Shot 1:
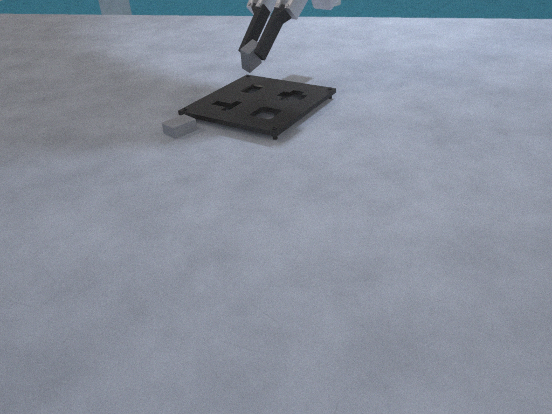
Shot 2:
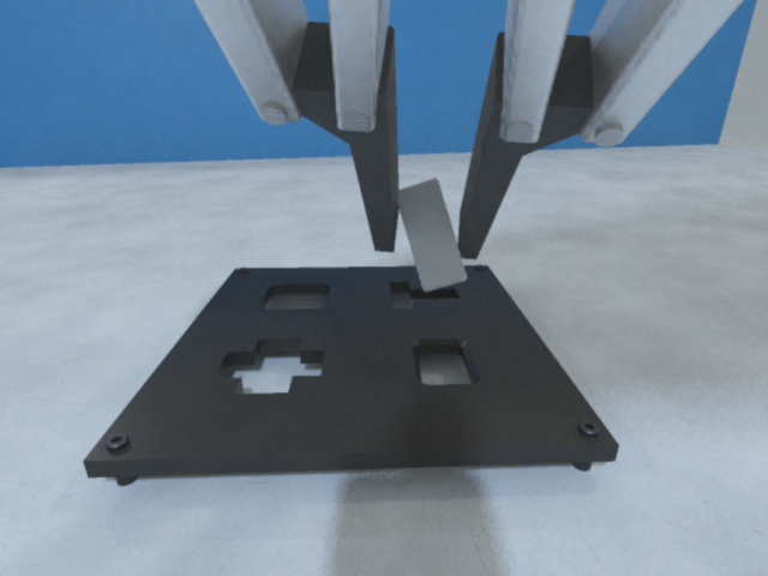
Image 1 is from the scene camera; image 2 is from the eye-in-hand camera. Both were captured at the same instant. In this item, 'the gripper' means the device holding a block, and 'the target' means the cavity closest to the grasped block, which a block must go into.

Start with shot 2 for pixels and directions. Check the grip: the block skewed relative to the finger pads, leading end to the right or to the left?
Right
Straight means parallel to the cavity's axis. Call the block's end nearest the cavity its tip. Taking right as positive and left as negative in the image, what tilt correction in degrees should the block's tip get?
-19.4°
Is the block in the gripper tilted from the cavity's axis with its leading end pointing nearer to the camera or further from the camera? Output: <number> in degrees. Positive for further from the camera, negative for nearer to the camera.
-19.6
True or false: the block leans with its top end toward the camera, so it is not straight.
False
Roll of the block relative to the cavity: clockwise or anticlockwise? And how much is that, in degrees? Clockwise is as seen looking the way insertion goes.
Clockwise, 8.8°
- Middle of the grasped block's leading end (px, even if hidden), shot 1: (251, 65)
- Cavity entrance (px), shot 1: (252, 88)
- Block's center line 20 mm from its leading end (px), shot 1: (250, 53)
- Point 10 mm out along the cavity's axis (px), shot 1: (251, 80)
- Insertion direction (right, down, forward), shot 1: [0.05, 0.83, 0.55]
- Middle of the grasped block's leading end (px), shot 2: (446, 284)
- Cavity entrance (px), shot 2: (443, 359)
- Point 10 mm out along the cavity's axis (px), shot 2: (445, 332)
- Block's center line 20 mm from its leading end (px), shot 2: (428, 221)
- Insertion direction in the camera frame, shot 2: [0.00, 0.92, 0.39]
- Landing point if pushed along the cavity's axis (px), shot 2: (442, 362)
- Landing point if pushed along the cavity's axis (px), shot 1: (253, 88)
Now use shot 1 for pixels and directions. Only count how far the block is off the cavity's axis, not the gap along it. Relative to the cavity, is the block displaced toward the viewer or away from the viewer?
Away from the viewer
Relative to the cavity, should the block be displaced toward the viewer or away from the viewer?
Toward the viewer
